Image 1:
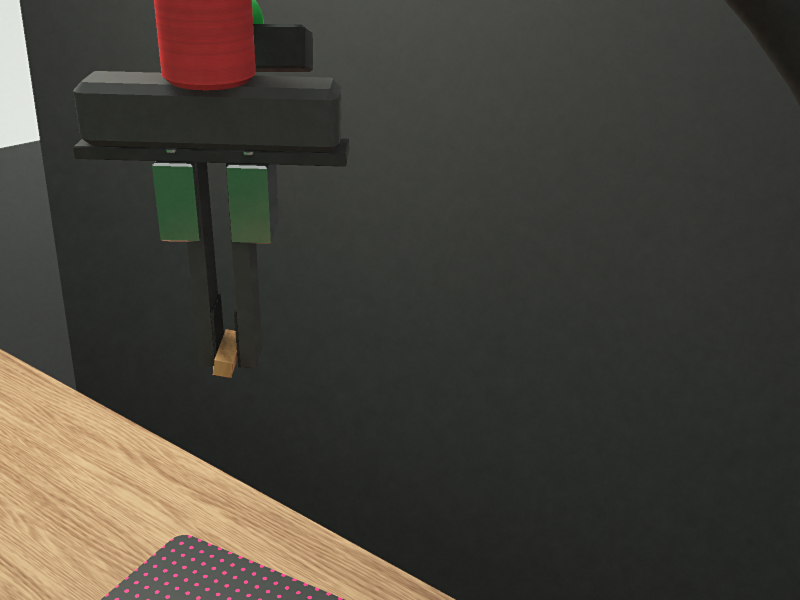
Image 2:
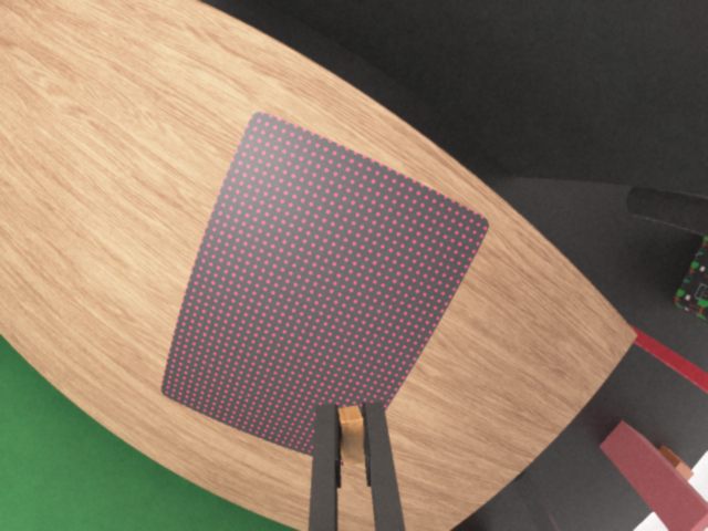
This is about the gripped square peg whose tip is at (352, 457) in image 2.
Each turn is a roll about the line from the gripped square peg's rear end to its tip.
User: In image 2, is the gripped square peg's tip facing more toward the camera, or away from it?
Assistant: away

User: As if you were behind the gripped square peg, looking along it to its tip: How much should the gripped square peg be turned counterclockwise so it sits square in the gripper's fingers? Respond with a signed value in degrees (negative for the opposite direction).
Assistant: -10.4

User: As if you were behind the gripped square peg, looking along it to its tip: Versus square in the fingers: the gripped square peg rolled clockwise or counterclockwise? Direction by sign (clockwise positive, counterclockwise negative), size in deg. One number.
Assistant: -10.4

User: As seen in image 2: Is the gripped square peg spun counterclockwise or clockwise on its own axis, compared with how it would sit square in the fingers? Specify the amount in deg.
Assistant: 10.4° counterclockwise
